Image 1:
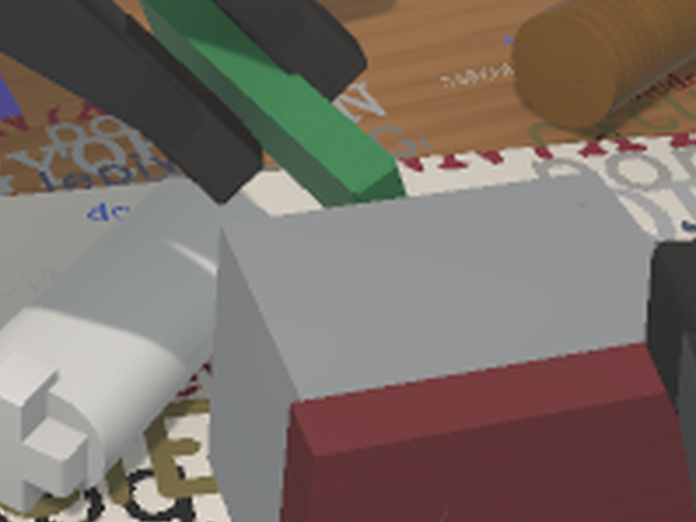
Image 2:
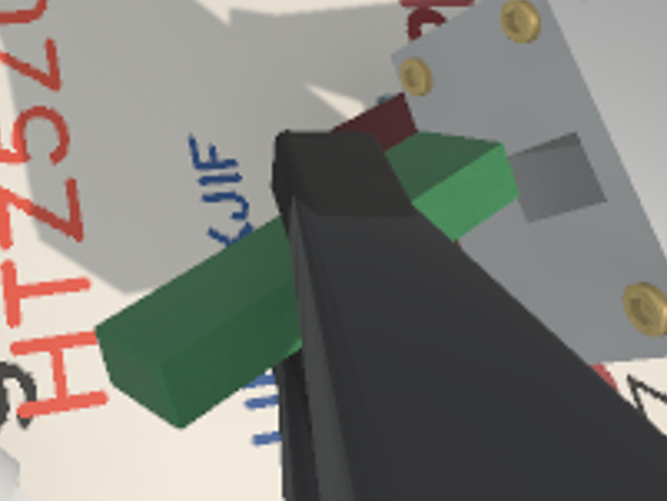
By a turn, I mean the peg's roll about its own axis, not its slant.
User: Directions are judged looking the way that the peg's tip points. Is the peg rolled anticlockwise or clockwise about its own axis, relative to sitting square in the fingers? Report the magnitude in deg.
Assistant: Anticlockwise, 22 degrees
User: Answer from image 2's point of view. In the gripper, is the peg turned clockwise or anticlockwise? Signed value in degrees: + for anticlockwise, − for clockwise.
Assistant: 22
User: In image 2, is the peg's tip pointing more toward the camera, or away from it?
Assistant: Away
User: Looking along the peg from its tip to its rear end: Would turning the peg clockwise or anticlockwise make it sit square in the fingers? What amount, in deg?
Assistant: Anticlockwise, 22 degrees
